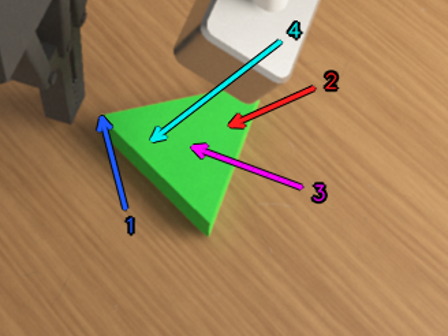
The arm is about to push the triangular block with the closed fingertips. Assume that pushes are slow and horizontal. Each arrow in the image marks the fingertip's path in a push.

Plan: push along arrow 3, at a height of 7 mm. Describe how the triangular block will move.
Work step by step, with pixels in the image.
The push goes from (300, 187) to (193, 147).
In the image, it goes mostly left.
The center of mass is at (190, 146).
The push's line passes through the center of mass.
Pushing left, through the center of mass, slides it with almost no turn.
Answer: It slides along with almost no turn.
